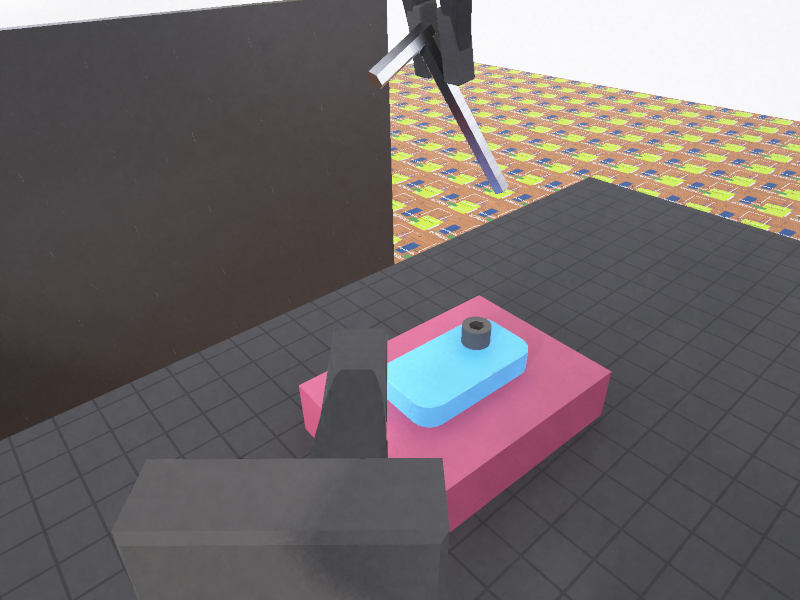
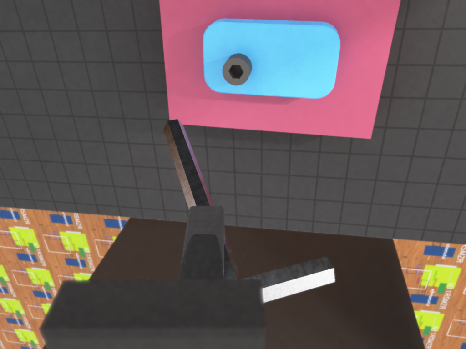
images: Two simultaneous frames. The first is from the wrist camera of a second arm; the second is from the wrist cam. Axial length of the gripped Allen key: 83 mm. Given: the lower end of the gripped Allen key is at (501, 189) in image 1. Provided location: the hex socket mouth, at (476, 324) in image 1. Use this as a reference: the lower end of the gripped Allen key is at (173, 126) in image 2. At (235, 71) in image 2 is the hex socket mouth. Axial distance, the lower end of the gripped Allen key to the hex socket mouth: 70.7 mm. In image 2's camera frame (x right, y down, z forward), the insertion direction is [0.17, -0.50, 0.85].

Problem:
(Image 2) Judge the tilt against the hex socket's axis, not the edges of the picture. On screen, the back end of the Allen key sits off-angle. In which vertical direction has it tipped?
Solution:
Down

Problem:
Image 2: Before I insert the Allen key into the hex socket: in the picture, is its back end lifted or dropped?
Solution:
Dropped

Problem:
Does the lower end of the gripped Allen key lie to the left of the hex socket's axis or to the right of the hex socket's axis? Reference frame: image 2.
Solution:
Left

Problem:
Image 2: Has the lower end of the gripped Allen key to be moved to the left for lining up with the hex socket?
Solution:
No

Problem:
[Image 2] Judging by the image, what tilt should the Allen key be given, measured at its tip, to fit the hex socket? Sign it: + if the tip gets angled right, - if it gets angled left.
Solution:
27°

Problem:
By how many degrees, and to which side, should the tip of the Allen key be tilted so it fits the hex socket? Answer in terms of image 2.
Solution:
27° to the right

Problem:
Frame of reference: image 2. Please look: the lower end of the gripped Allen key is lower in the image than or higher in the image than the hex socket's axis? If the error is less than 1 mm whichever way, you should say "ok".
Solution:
Lower

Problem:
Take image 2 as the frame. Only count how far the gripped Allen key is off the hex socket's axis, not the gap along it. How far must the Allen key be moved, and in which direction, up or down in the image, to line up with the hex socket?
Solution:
3 mm up
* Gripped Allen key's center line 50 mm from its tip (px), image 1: (454, 99)
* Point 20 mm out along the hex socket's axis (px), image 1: (478, 292)
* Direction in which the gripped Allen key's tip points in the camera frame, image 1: [0.50, 0.64, 0.59]
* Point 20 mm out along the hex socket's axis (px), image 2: (229, 82)
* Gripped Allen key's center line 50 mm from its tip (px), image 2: (204, 215)
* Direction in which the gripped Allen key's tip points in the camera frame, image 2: [-0.31, -0.65, 0.70]
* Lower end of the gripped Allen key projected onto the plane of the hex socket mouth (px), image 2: (211, 76)
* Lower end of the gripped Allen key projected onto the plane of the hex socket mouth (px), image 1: (490, 312)

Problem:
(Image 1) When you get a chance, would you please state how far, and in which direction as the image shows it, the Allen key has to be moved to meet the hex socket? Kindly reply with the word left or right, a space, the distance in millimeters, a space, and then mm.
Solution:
left 7 mm
